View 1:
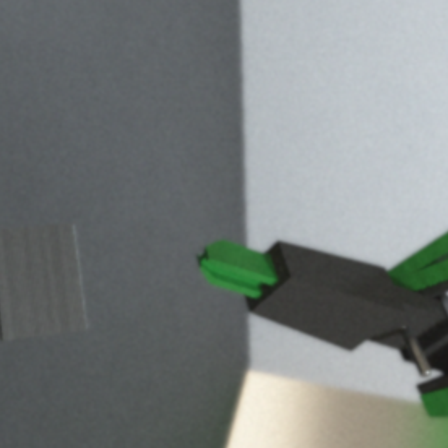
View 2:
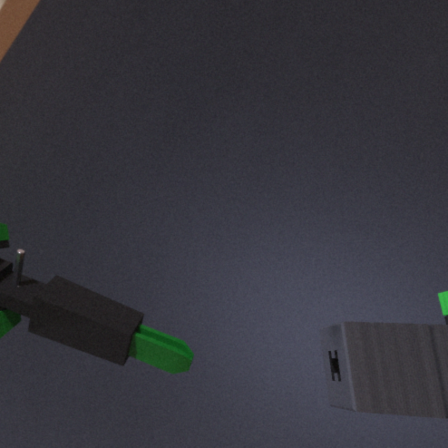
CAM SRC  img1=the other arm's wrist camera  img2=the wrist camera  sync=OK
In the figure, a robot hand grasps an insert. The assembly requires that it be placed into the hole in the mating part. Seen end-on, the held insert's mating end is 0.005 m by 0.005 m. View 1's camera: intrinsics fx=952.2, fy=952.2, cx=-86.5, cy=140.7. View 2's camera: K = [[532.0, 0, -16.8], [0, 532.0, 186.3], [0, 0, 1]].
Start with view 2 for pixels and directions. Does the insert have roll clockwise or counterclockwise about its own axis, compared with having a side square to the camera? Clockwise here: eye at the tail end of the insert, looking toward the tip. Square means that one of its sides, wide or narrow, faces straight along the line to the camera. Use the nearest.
Clockwise

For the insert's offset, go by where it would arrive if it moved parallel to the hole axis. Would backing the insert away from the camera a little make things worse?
Yes

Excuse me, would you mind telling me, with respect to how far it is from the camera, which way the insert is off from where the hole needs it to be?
Too far from the camera

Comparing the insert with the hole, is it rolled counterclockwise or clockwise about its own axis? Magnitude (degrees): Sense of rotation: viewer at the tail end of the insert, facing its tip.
34 deg clockwise

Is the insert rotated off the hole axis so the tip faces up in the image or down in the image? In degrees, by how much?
20 deg down

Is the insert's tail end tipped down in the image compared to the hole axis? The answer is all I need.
No

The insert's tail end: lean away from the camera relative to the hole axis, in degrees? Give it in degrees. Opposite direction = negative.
+5

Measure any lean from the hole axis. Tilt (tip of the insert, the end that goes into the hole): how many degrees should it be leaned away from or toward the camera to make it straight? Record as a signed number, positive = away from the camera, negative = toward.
5°

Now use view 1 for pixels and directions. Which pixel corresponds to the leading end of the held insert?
(202, 257)

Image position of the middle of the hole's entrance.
(60, 277)

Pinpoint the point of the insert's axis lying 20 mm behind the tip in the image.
(307, 290)

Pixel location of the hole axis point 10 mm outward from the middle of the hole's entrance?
(122, 270)

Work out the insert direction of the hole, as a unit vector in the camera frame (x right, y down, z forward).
[-0.96, 0.06, -0.28]

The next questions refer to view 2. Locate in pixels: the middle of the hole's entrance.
(334, 365)

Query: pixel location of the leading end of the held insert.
(191, 362)

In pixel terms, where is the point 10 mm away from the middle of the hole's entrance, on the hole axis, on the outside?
(272, 362)

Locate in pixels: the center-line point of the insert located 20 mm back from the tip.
(94, 323)

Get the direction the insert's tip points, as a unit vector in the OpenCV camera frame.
[0.85, 0.27, -0.45]

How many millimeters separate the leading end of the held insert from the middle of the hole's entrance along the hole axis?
24.1 mm

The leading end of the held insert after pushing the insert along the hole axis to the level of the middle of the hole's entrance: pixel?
(333, 370)

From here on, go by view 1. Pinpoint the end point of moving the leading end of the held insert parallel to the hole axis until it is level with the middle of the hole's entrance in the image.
(56, 272)

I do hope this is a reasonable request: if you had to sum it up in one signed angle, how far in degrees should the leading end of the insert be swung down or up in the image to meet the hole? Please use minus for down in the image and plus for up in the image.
-20°

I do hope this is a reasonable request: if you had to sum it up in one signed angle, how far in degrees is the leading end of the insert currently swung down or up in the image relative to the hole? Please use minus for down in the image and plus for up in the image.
+20°
